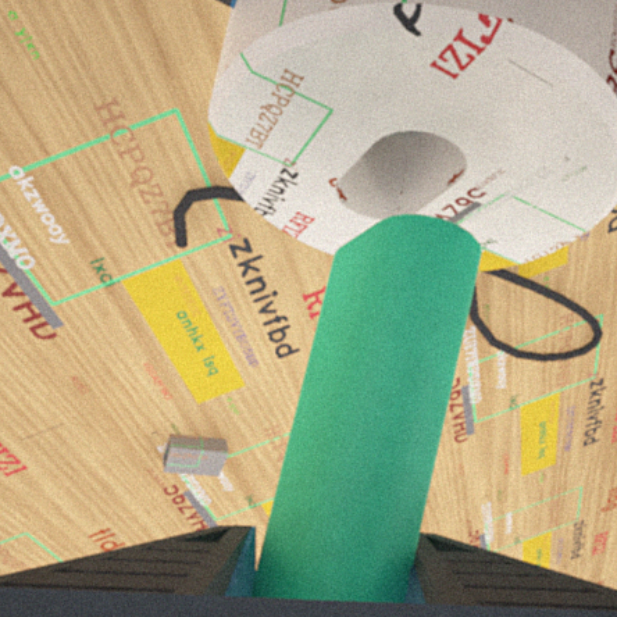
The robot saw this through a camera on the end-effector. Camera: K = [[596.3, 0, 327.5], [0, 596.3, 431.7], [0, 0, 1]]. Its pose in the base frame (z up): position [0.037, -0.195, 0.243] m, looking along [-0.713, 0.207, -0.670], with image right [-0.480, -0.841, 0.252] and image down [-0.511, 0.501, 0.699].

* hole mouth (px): (396, 181)
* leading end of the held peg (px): (403, 252)
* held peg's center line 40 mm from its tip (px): (332, 551)
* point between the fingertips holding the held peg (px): (326, 562)
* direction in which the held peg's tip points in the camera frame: [0.23, -0.97, 0.10]
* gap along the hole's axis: 14.9 mm
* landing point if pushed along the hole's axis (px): (420, 150)
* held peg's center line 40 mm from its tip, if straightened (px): (352, 557)

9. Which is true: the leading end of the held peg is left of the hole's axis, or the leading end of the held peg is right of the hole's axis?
right

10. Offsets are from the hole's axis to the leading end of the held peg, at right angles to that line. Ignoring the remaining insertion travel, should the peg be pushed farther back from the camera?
Yes.

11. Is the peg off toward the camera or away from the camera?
toward the camera

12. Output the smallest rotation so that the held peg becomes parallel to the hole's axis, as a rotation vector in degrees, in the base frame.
[4, 1, 1]

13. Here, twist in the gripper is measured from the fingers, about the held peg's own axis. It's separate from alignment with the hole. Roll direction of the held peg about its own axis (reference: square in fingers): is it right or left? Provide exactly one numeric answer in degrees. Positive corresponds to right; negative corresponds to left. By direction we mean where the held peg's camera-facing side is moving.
25

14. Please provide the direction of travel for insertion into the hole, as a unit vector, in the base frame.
[0.31, -0.60, -0.74]

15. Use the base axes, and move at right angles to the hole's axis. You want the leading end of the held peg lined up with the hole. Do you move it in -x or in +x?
-x

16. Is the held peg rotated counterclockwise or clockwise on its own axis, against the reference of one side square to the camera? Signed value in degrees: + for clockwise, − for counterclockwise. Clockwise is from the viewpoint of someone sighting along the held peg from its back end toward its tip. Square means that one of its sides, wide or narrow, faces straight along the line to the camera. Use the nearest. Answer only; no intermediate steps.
26

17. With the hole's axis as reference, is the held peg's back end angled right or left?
left

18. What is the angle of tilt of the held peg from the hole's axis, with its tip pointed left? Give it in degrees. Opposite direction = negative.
-4

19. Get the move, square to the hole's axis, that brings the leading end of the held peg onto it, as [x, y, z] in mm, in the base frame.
[-5.0, 3.9, -5.3]
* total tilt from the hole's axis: 4 deg
